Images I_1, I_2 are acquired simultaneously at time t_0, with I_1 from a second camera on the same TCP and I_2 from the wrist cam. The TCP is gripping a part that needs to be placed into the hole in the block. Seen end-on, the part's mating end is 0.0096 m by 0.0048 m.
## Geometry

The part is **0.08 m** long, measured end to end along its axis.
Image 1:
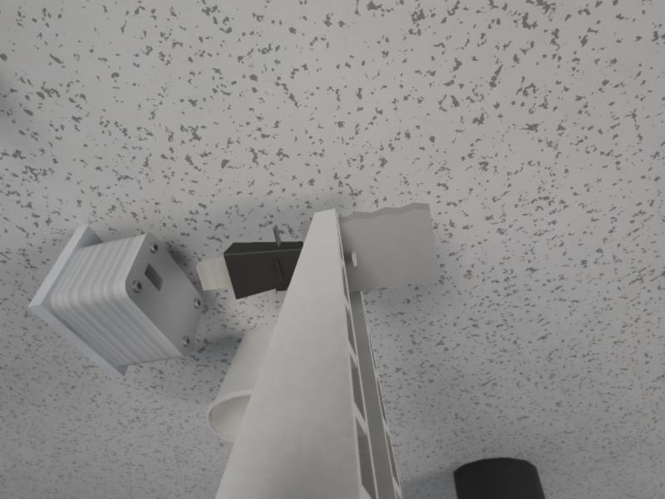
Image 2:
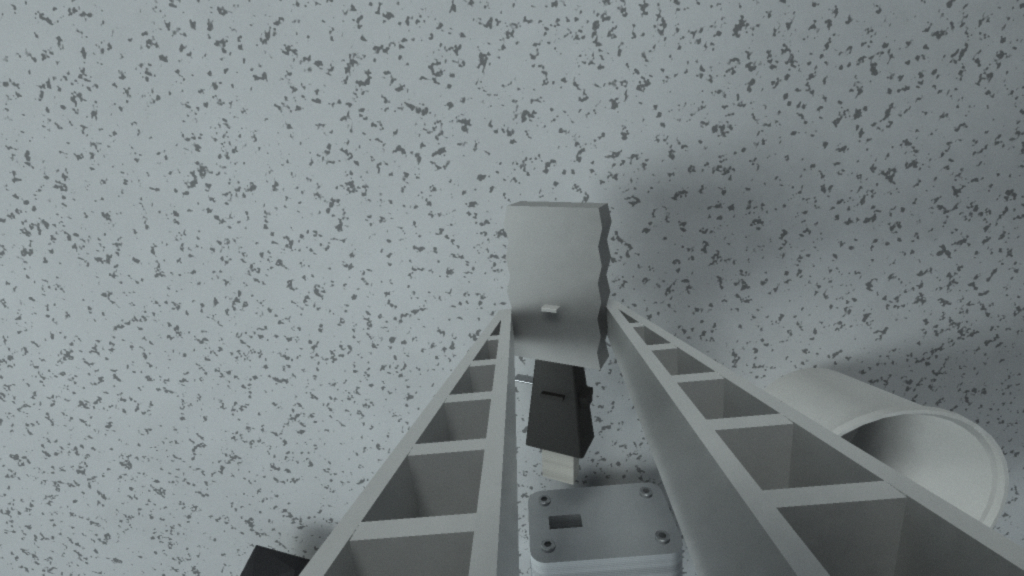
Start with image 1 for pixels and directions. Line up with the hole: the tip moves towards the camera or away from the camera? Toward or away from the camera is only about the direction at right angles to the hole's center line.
Away

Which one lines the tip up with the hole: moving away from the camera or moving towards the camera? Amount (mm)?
Away, 3 mm

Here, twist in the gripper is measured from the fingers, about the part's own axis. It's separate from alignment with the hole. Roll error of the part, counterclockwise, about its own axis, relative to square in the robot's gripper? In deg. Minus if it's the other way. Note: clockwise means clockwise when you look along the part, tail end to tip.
-25

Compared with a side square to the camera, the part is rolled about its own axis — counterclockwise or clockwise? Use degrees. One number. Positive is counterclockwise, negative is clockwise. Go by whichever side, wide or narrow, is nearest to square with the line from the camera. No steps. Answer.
19

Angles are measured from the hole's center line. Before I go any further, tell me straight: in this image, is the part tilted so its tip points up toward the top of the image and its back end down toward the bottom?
Yes

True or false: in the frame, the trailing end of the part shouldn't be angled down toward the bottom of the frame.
True

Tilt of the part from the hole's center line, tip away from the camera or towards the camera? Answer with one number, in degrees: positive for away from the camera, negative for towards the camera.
-2

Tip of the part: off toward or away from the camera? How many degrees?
Toward, 2°

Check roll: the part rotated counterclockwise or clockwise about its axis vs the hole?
Clockwise

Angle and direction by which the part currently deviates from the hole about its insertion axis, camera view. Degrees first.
25° clockwise
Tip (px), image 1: (202, 275)
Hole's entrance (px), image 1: (154, 277)
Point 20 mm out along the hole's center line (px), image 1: (203, 267)
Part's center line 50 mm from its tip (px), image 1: (342, 255)
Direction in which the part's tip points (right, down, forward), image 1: [-0.98, 0.15, 0.17]
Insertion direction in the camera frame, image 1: [-0.96, 0.19, 0.20]
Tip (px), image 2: (560, 475)
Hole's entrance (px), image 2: (565, 521)
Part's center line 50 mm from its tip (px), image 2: (558, 317)
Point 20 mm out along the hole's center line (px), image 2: (560, 468)
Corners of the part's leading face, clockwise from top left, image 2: (549, 467), (578, 475), (573, 484), (543, 476)
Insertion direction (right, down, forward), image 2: [0.10, 0.95, 0.30]
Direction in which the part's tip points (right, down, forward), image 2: [0.04, 0.95, 0.30]
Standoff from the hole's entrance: 21 mm
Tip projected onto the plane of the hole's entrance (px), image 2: (565, 531)
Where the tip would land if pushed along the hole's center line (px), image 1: (150, 285)
